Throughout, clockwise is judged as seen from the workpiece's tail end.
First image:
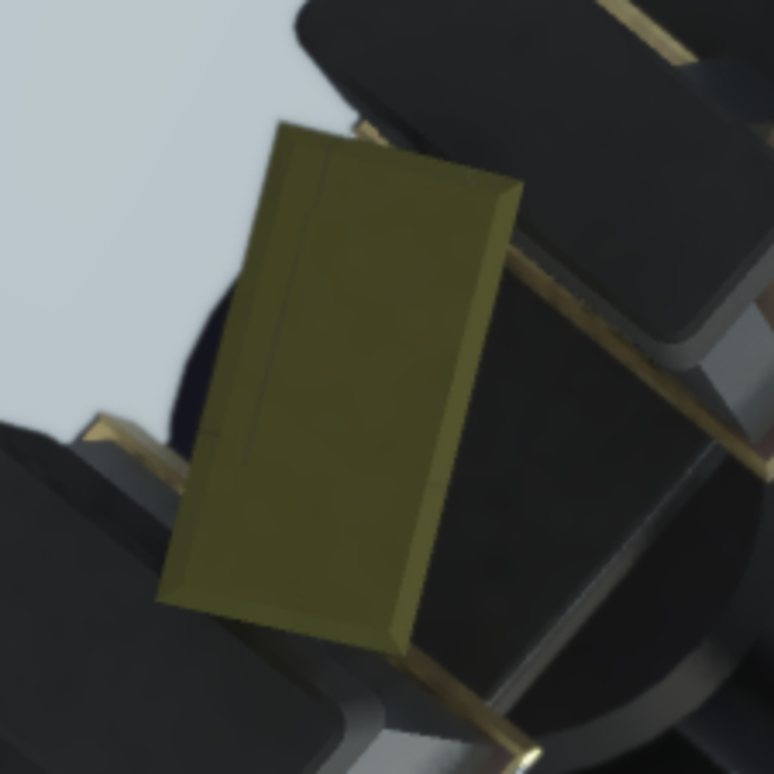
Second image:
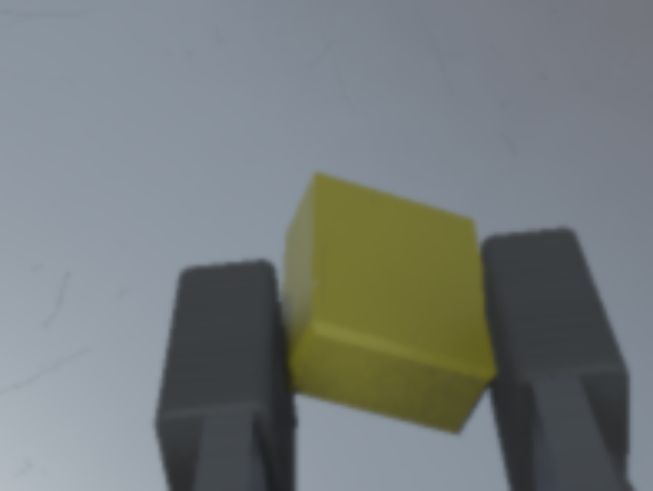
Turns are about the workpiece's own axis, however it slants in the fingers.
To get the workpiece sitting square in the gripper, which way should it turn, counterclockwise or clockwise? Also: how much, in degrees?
Counterclockwise, 26°

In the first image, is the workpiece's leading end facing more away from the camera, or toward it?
Toward

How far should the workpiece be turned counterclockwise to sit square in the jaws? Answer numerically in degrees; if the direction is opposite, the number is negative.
26
